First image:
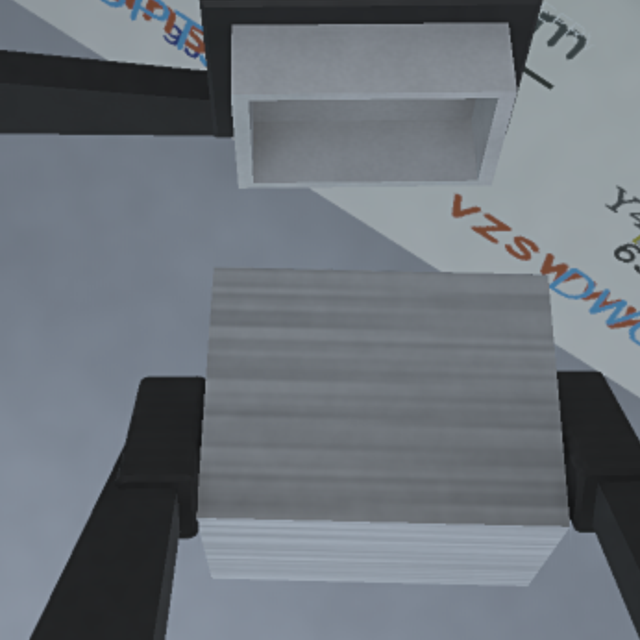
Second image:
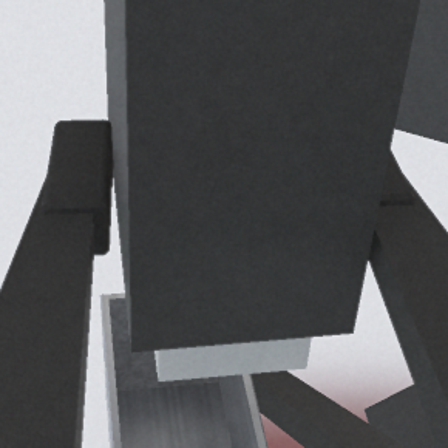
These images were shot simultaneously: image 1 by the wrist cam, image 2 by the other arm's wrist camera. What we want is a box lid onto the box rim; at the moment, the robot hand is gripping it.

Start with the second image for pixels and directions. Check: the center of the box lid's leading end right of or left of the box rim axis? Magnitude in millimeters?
4 mm left
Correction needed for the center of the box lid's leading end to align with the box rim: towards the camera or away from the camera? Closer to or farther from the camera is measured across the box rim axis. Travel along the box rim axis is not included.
away
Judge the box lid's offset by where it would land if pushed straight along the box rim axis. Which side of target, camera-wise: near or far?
Near.
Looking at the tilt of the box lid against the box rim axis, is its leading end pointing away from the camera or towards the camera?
away
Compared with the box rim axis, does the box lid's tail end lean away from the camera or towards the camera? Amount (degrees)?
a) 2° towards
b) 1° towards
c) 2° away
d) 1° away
a
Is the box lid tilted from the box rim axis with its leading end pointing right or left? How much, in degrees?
1° left
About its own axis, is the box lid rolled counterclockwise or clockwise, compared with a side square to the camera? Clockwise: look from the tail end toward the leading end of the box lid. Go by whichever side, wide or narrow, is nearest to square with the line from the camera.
clockwise
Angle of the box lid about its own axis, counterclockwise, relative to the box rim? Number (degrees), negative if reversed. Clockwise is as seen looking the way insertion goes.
0
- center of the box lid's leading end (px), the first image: [374, 317]
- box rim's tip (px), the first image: [369, 142]
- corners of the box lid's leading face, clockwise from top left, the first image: [213, 265], [548, 273], [512, 362], [225, 355]
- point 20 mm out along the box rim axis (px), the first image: [377, 285]
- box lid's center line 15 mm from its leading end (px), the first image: [375, 436]
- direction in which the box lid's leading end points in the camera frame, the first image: [0.02, -0.89, 0.45]
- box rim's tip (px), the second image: [212, 275]
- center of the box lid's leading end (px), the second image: [178, 375]
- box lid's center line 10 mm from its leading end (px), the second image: [178, 416]
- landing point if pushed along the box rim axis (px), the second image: [181, 278]
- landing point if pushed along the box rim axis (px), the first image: [366, 163]
